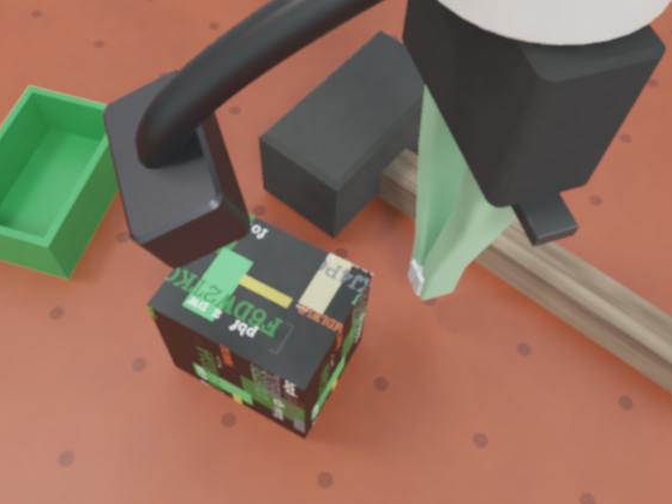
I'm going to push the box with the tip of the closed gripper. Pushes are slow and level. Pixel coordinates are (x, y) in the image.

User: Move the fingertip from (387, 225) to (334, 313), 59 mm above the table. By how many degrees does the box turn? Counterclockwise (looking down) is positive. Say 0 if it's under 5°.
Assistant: -29
